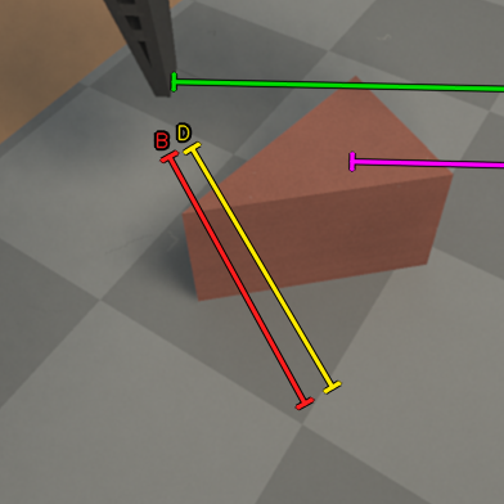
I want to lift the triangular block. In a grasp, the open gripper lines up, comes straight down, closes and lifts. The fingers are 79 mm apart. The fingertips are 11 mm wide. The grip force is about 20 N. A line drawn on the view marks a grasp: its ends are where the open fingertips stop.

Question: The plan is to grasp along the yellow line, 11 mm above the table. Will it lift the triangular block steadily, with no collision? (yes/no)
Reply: yes
